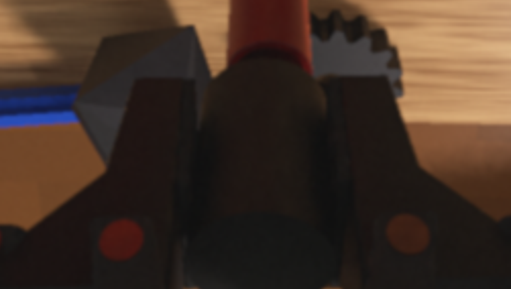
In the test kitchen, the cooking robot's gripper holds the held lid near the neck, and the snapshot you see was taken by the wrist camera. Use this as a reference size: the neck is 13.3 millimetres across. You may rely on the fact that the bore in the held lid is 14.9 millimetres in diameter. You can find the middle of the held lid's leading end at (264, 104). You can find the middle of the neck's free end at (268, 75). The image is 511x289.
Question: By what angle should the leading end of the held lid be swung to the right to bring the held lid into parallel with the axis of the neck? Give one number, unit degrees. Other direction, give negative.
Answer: -1.0
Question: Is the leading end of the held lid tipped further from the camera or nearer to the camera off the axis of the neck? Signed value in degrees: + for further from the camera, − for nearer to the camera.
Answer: 0.1
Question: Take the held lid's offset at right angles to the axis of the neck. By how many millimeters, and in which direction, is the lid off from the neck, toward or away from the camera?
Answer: 1 mm toward the camera
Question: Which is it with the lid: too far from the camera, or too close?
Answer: Too close to the camera, 1 mm.
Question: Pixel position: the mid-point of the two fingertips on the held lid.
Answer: (261, 131)
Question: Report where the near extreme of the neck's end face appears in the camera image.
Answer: (268, 41)
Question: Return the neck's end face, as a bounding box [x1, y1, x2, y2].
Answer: [225, 41, 312, 107]
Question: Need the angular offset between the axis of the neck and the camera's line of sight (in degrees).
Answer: 42.7°
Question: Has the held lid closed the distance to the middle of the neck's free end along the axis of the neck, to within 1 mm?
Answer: no
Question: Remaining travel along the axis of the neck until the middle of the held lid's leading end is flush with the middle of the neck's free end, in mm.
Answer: 7 mm
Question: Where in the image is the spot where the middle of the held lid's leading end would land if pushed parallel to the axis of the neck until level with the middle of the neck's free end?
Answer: (263, 71)
